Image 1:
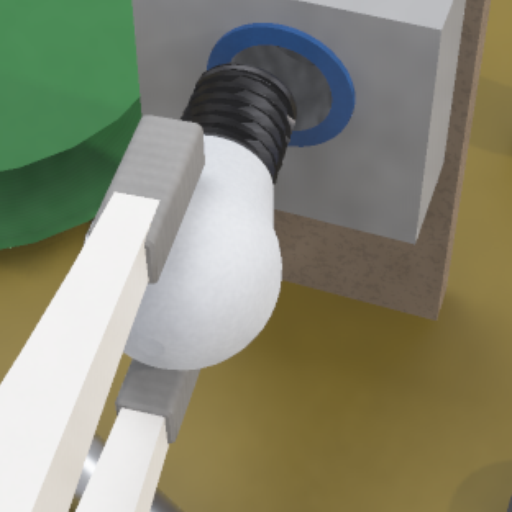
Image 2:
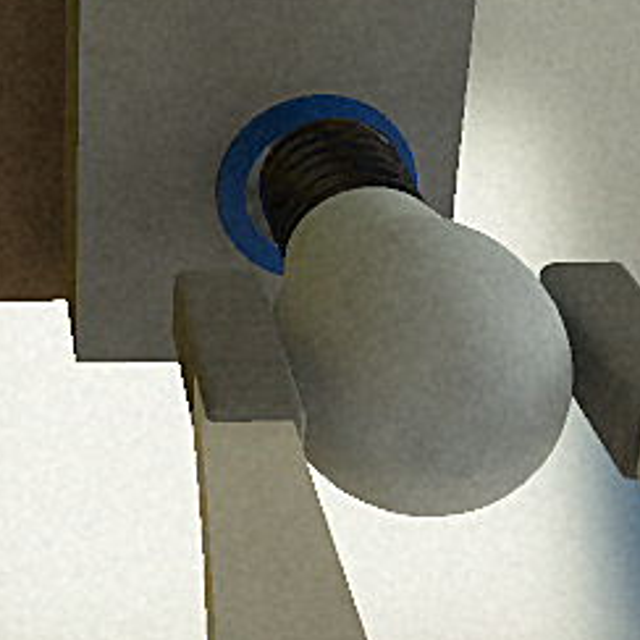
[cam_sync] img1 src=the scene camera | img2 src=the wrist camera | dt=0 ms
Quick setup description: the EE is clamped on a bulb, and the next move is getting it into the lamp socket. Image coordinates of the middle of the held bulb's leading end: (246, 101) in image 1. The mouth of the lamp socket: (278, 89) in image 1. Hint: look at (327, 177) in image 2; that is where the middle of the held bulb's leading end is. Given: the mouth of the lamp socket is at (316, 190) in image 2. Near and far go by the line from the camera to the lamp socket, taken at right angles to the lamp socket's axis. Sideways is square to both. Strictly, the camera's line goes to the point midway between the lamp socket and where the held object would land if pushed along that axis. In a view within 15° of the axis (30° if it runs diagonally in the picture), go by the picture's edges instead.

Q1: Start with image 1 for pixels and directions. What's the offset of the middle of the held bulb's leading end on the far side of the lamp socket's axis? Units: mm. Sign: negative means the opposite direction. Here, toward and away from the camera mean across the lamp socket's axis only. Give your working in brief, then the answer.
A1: Image 1: leading end at (246, 101), lamp socket at (278, 89)
Image 2: leading end at (327, 177), lamp socket at (316, 190)
Let g be the gap along the axis, d the offset away from image 1's camera, and s the offset to the right in image 1
s ≈ -3.6 mm
In image 1 it looks 3.9 mm out along the axis: 0.7 g + 0.71 d + 0.01 s = 3.9
In image 2 it looks -0.8 mm out along the axis: 0.49 g - 0.67 d + 0.56 s = -0.8
Solving: g = 4.3 mm, d = 1.3 mm
So: +1.3
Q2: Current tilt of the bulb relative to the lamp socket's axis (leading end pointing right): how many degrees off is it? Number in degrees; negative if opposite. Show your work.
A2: Leading end at (246, 101)
30 mm back along its center line: (191, 242)
If it were straight, that would be at (175, 237)
The difference has a component of 17.2 px right
At about 7.16 px/mm, that's 17.2 / 7.16 = 2.4 mm
Its tail end leans asin(2.4 / 30) = 5° that way, so its leading end points left
So: -5
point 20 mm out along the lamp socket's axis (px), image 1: (235, 174)
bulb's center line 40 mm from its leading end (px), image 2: (430, 397)
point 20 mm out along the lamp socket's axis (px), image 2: (363, 272)
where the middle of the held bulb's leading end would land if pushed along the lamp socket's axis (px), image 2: (318, 161)
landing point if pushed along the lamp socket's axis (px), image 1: (255, 84)
